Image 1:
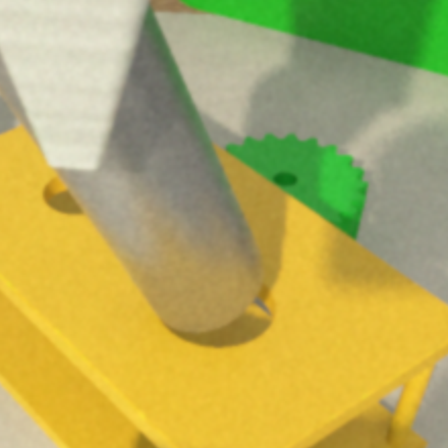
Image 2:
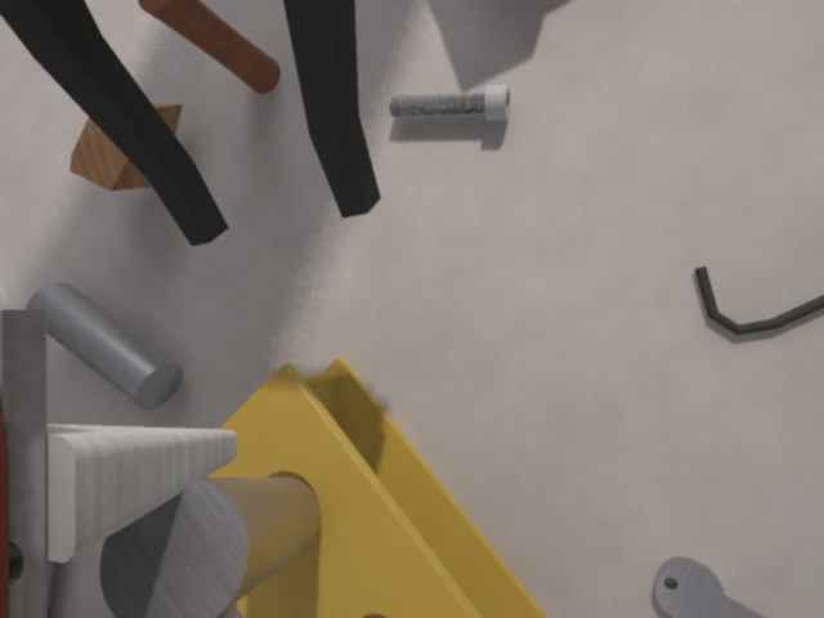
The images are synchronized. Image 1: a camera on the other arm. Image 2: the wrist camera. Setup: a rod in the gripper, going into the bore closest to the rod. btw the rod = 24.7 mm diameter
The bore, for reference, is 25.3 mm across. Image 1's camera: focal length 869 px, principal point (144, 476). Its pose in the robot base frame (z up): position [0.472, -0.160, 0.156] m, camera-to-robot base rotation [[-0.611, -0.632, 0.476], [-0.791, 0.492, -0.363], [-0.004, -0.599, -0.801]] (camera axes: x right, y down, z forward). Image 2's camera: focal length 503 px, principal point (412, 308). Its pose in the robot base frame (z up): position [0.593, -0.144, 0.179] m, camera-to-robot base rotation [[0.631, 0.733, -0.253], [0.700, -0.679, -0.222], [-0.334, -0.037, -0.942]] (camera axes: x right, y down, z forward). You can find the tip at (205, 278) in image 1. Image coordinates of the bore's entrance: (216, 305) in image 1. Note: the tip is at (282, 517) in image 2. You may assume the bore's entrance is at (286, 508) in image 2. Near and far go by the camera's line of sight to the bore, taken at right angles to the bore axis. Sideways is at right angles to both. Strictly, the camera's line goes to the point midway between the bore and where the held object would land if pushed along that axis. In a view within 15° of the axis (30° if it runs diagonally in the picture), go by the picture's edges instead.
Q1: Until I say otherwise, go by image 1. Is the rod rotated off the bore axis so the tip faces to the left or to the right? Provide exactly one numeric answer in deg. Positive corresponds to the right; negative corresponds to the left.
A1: 20
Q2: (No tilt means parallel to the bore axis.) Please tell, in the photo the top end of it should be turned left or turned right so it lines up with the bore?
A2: right
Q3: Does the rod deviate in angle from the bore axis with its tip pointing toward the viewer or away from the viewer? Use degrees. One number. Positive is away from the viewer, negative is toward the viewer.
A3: 18
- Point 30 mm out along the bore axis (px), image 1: (226, 181)
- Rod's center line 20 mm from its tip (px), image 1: (172, 221)
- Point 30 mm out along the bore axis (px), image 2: (226, 544)
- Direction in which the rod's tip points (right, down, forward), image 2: [-0.02, 0.32, 0.95]
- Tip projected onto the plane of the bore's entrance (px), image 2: (293, 510)
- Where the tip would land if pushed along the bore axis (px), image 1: (203, 303)
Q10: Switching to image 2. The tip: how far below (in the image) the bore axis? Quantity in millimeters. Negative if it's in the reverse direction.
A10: 1.6
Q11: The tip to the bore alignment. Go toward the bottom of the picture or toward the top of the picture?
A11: Up
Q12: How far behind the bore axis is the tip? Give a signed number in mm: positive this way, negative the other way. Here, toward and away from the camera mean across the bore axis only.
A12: -2.1
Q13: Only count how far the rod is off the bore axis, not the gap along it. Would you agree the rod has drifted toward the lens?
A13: Yes
